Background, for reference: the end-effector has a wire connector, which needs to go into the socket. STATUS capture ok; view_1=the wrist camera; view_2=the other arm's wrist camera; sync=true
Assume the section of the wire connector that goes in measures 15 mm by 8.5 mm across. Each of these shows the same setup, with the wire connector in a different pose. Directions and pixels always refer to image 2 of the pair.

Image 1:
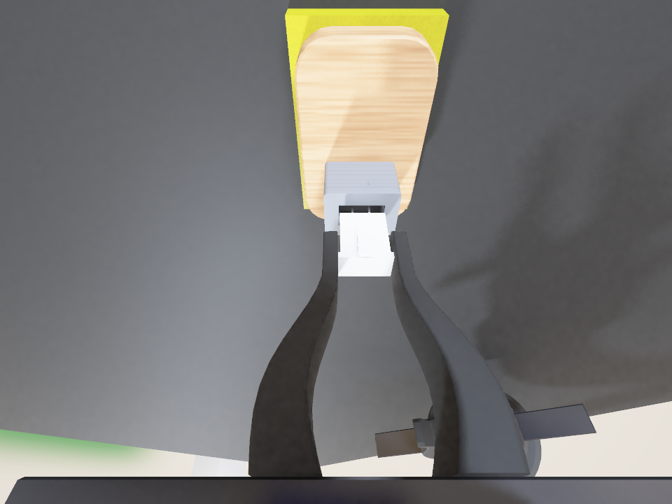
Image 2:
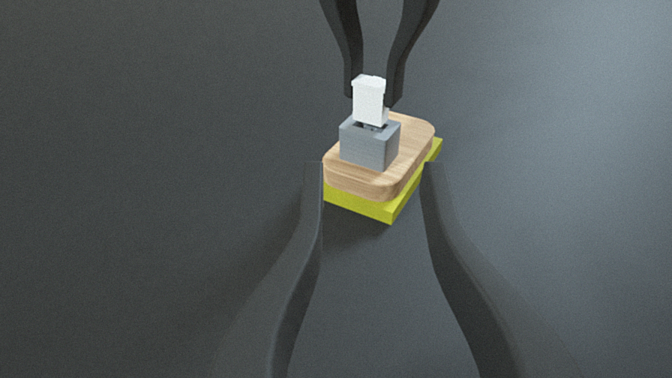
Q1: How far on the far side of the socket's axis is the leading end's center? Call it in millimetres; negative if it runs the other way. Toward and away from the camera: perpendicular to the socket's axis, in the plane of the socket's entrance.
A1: 0

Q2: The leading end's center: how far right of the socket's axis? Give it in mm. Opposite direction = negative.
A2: 0

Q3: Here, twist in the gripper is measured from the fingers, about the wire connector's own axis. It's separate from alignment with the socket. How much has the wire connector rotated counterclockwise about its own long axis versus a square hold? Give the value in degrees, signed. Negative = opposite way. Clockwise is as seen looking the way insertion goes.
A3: 0.0

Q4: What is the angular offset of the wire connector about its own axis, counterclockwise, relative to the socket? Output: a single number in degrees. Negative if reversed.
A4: 0.0

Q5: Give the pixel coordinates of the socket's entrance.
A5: (370,124)

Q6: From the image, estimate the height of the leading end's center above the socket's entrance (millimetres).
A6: 3

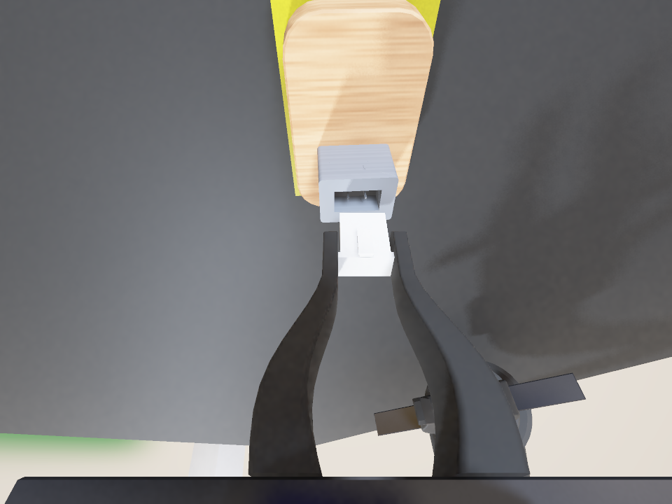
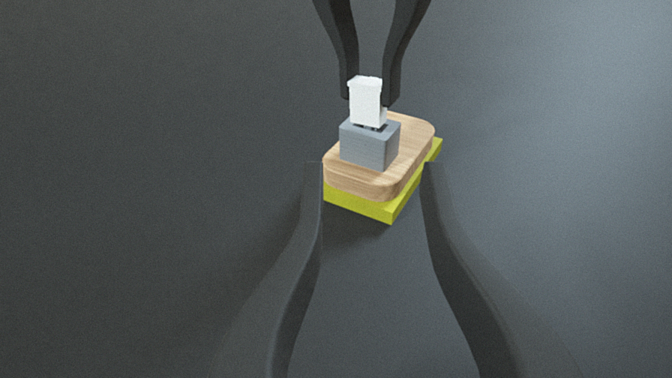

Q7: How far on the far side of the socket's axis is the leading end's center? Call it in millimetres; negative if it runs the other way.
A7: -5

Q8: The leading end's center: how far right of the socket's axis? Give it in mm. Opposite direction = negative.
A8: -1

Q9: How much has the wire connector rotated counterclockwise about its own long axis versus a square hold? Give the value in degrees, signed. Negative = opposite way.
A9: 0.0

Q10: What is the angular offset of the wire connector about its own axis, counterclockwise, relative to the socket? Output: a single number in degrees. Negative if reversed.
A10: 0.0

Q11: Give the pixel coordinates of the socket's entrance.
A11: (370,124)

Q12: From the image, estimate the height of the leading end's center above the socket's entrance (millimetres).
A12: 5

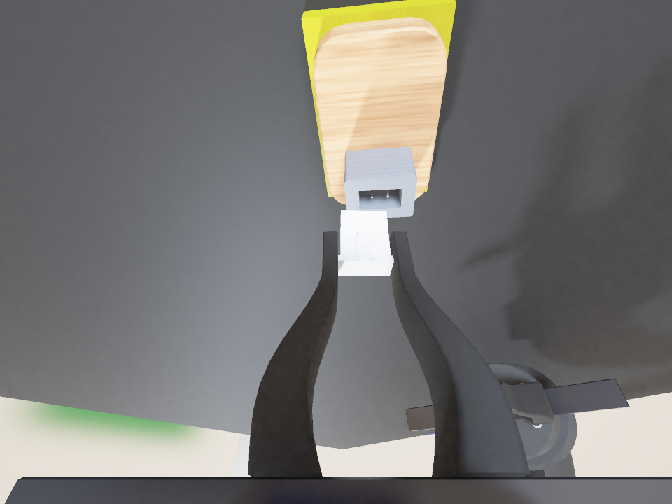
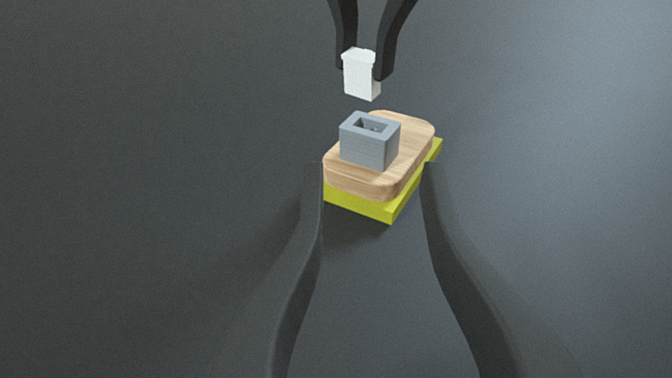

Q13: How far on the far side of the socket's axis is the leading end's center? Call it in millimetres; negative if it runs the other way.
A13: 7

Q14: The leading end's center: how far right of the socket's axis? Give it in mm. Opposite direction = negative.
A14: -4

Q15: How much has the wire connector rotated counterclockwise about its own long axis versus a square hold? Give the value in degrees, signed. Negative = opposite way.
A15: -0.4

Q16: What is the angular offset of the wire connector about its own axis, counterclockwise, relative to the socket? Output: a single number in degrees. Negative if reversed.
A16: -6.1

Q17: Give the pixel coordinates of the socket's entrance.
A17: (370,124)

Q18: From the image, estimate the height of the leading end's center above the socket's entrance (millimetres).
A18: 14

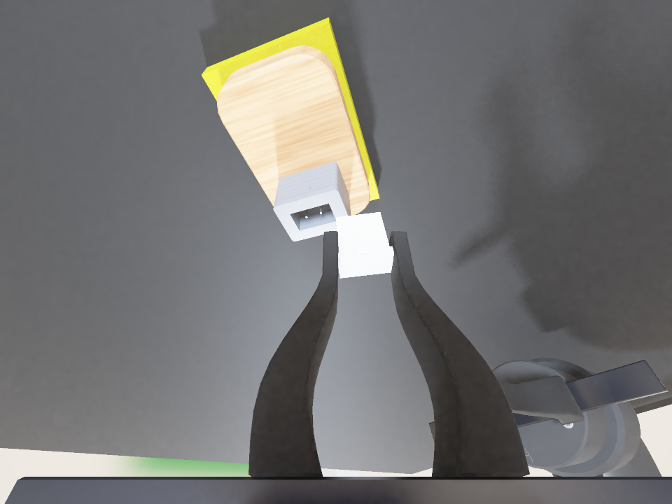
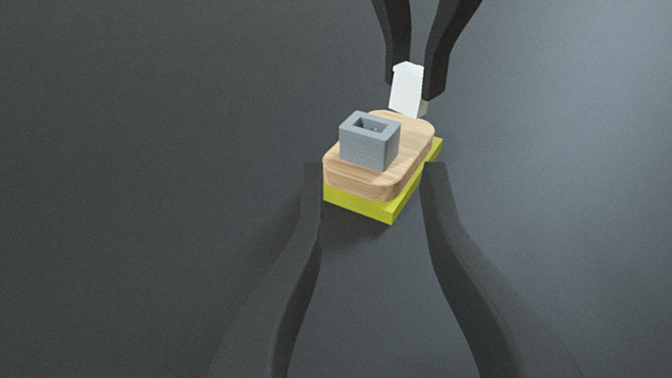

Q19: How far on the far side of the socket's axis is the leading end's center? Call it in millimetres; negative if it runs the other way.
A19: -5

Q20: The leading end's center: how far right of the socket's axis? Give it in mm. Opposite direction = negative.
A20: 17

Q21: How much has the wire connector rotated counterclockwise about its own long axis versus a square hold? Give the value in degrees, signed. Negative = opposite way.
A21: 6.0

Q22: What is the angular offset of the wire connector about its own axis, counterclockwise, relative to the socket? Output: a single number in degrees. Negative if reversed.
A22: -12.5

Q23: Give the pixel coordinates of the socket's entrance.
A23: (370,124)

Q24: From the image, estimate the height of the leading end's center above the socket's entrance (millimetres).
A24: 12
